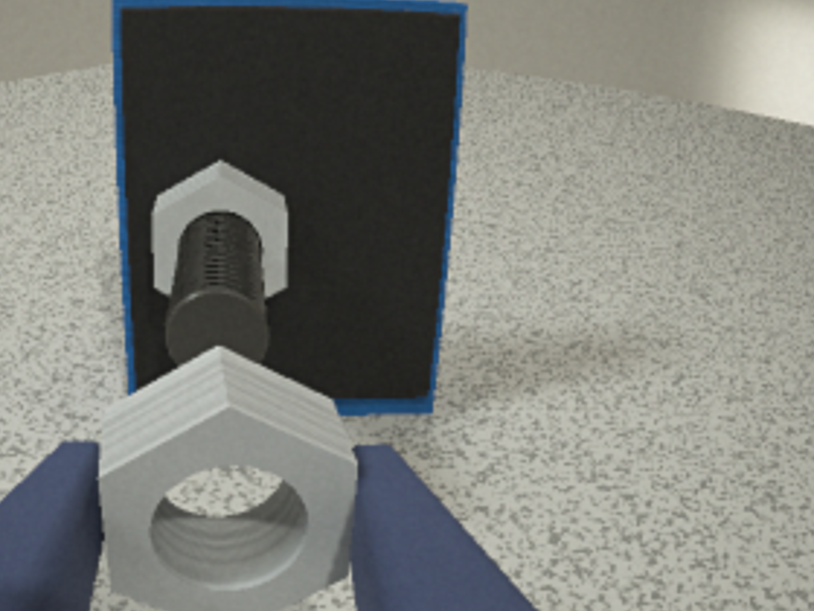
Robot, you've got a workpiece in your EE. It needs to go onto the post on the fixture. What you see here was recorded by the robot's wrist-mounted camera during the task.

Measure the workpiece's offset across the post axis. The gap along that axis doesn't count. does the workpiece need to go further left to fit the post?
yes
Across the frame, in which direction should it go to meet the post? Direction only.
left
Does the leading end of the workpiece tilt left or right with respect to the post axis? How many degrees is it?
Left, 5°
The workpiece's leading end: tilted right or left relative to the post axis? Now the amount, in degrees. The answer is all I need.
Left, 5°
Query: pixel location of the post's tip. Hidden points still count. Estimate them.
[216, 338]
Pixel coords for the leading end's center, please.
[219, 460]
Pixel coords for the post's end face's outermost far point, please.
[215, 381]
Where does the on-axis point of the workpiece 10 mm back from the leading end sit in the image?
[225, 500]
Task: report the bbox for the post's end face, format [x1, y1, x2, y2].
[168, 293, 265, 380]
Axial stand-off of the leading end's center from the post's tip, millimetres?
39 mm
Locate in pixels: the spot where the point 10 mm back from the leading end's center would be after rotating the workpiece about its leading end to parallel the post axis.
[219, 500]
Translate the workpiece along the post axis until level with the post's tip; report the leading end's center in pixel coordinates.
[222, 343]
